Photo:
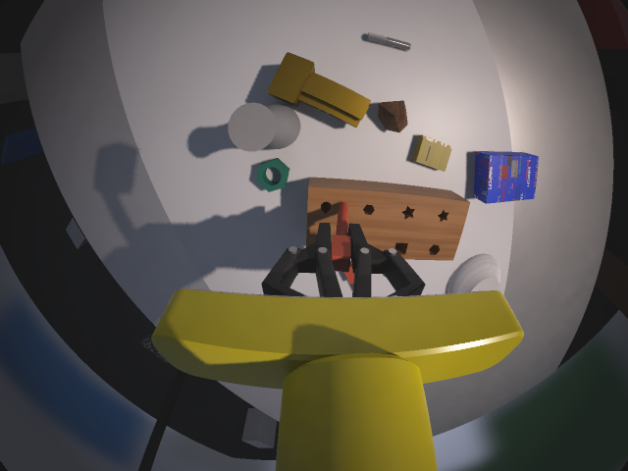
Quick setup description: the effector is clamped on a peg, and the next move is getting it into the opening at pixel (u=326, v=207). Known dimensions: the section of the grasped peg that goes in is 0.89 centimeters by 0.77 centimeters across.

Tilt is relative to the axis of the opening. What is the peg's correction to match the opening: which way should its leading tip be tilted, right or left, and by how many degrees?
Left, 8 degrees
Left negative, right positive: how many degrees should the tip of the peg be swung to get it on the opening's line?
-8°
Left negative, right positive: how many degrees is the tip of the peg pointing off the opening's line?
8°
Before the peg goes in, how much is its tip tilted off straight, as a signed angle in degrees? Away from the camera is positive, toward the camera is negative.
-6°
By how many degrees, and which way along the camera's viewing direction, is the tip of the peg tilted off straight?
6° toward the camera
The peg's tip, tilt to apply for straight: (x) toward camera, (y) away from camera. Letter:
y
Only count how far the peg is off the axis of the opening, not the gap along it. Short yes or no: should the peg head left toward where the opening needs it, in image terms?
Yes
